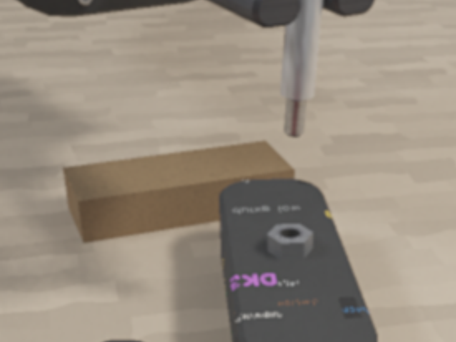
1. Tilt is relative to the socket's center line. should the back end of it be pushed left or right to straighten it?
left
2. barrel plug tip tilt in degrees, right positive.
-3
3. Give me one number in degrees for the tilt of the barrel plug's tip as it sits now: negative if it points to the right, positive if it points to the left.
+3°
